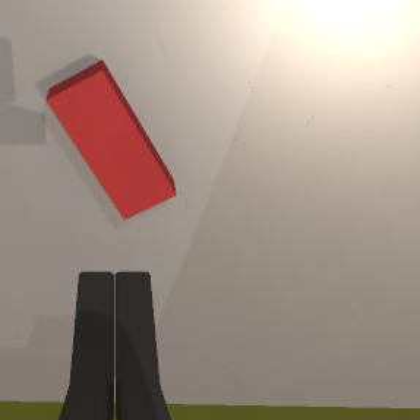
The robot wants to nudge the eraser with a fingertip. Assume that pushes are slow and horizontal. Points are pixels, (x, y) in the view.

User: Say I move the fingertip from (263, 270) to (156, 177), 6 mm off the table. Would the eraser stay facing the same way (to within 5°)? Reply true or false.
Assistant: true
